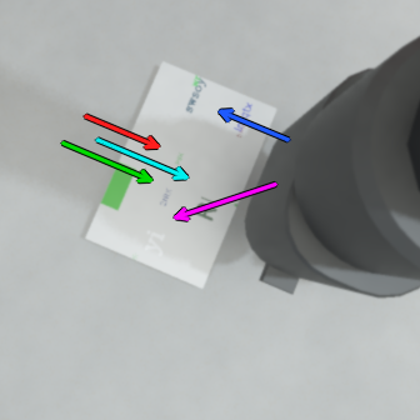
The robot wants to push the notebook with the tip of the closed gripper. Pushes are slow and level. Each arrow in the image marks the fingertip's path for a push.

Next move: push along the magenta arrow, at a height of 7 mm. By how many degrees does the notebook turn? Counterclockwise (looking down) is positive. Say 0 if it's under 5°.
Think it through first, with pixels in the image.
The push goes from (275, 184) to (176, 217).
In the image, it goes mostly left.
The center of mass is at (181, 174).
The push's line passes below the center of mass.
Pushing left, below the center of mass, turns it clockwise.
Answer: -25
